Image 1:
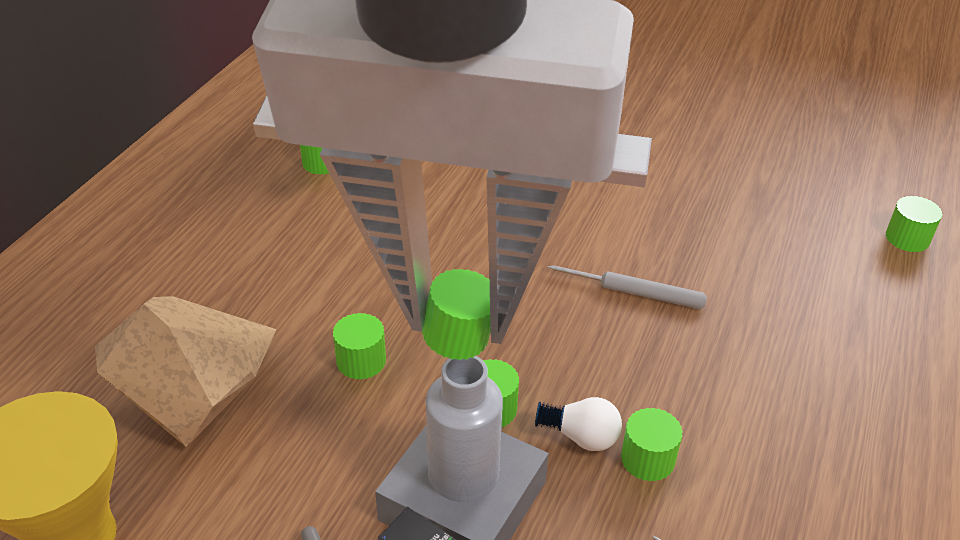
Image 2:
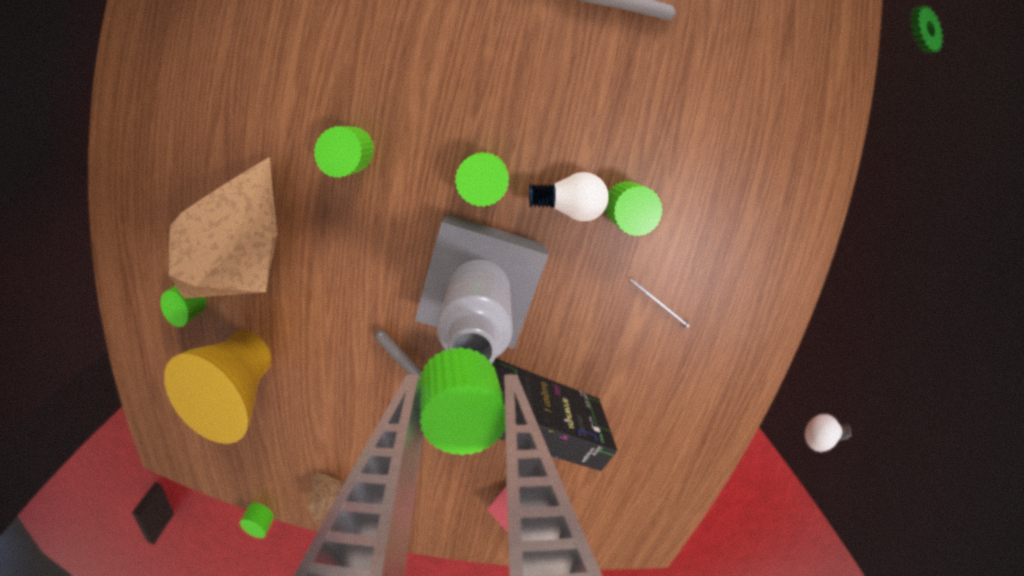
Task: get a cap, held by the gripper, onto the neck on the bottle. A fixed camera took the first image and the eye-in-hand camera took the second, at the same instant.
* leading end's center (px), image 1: (455, 333)
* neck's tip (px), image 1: (464, 370)
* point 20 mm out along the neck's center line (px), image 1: (464, 332)
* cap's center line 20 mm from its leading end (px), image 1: (464, 295)
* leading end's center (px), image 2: (458, 381)
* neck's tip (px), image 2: (472, 351)
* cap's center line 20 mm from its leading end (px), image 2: (464, 419)
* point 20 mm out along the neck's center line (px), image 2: (468, 381)
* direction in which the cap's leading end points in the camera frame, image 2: [-0.19, -0.34, 0.92]
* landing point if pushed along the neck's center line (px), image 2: (462, 352)
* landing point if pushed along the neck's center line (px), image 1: (455, 369)
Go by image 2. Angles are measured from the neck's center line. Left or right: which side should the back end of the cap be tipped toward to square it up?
Left
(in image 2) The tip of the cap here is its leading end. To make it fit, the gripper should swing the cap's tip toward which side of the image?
Right
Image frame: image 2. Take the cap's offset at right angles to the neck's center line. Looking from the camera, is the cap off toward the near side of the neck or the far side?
Far side
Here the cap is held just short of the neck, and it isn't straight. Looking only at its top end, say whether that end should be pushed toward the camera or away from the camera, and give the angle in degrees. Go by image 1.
Away from the camera, 2°
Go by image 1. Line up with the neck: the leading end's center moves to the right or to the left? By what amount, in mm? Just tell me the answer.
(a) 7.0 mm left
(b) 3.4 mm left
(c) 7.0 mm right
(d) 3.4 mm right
d
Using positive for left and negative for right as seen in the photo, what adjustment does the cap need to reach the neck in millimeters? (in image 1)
-3.4 mm
